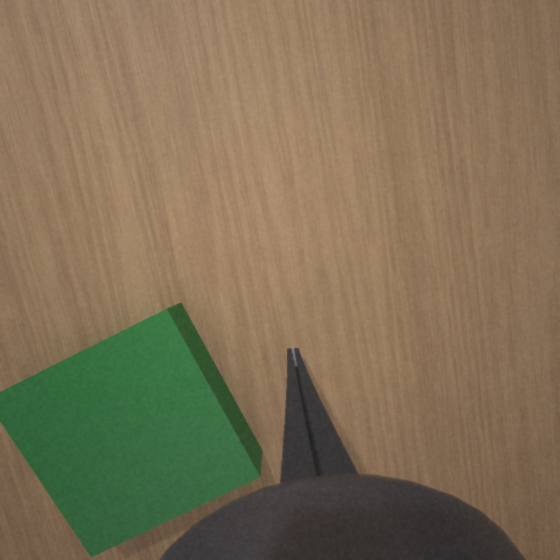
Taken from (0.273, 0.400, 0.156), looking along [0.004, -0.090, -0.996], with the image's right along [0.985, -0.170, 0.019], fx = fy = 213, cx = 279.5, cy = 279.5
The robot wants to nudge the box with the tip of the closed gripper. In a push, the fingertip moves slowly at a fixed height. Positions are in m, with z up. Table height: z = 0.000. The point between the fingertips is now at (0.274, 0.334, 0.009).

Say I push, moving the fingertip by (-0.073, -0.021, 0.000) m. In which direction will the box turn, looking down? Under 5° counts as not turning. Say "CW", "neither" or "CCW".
neither

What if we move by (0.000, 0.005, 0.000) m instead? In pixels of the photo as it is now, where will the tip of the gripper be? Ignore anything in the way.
(291, 345)
